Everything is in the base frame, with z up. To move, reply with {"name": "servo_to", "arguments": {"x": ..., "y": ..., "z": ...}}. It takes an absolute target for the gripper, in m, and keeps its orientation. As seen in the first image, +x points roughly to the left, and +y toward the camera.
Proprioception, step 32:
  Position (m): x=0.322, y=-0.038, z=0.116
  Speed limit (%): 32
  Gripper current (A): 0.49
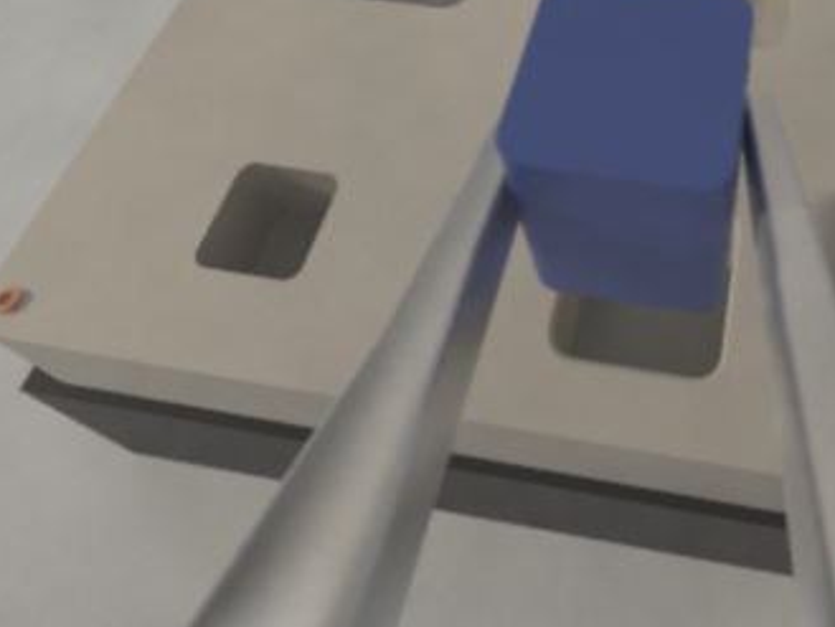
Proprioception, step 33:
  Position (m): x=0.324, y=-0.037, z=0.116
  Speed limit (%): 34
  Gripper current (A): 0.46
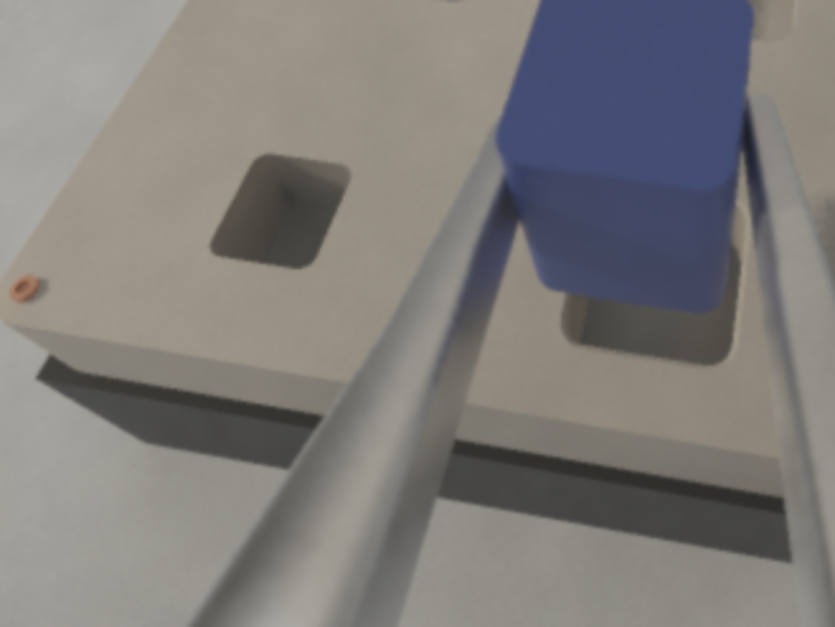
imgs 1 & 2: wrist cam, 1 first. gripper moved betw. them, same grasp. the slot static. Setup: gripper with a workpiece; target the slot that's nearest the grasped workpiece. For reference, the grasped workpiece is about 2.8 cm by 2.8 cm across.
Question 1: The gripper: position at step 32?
x=0.322, y=-0.038, z=0.116
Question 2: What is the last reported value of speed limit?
34%
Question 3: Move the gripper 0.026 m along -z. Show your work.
Now at x=0.324, y=-0.037, z=0.116
Move by x=0.000, y=0.000, z=-0.026
x: 0.324 + 0.000 = 0.324
y: -0.037 + 0.000 = -0.037
z: 0.116 - 0.026 = 0.090
Final answer: {"name": "servo_to", "arguments": {"x": 0.324, "y": -0.037, "z": 0.090}}
